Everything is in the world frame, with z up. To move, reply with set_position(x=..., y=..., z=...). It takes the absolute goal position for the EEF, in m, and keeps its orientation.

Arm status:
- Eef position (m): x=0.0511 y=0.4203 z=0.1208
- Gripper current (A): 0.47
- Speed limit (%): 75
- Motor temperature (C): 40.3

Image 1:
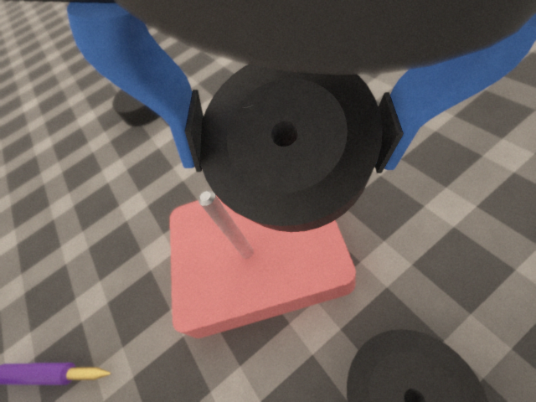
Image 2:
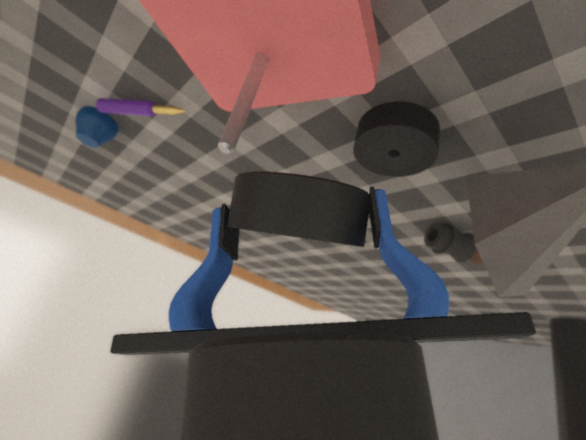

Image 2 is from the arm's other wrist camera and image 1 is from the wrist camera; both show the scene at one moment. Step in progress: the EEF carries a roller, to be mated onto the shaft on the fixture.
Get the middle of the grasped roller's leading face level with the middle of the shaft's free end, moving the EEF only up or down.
set_position(x=0.0511, y=0.4203, z=0.1071)
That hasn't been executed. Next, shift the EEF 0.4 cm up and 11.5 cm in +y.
set_position(x=0.0511, y=0.5353, z=0.1248)
